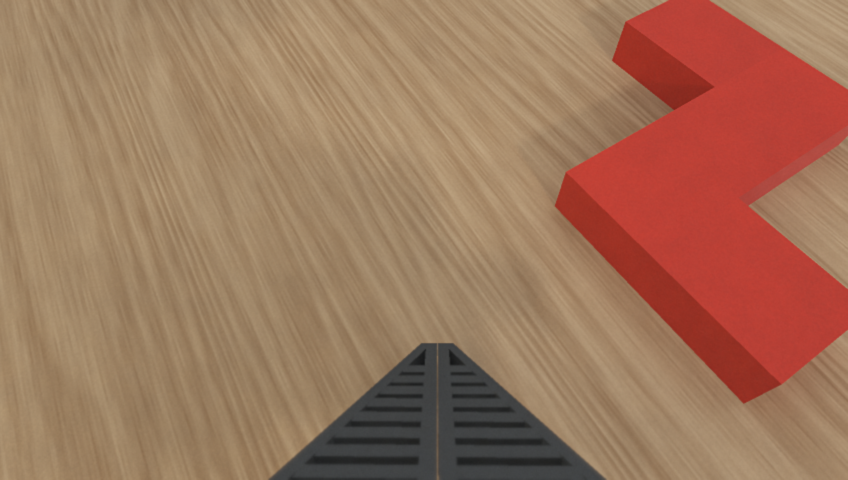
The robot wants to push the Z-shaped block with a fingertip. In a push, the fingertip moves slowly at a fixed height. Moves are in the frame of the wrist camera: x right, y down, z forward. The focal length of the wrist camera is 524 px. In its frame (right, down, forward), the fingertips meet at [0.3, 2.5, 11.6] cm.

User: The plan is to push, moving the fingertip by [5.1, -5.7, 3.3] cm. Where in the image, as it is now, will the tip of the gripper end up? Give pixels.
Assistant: [611, 130]

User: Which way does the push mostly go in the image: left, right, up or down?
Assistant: up

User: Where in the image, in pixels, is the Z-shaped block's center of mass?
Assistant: [712, 157]

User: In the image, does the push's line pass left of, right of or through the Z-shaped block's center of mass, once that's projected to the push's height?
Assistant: Left of it

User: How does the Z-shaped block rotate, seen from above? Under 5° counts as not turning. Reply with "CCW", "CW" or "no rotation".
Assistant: CW
